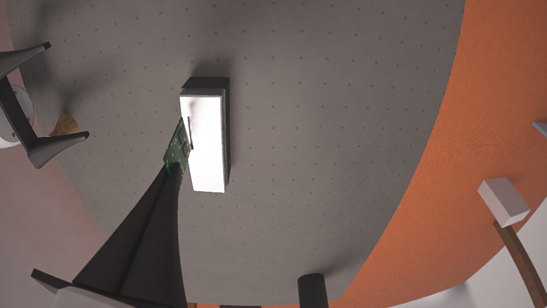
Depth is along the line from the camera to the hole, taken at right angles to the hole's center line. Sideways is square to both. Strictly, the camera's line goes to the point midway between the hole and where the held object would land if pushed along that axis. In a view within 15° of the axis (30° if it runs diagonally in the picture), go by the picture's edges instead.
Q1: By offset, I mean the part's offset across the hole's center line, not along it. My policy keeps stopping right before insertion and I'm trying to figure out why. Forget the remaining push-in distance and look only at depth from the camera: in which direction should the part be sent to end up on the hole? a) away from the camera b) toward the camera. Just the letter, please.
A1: a
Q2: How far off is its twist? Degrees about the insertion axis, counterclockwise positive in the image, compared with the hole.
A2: +5
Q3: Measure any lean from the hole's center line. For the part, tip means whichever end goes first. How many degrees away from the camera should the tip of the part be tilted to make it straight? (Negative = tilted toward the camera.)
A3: 5°
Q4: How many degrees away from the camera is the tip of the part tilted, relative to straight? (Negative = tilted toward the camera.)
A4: -5°
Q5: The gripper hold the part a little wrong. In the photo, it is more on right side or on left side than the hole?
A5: Left side
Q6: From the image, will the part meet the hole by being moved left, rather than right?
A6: No
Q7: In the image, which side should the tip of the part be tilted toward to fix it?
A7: Right
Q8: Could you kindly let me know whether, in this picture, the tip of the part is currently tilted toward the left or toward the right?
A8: The tip is tilted toward the left.
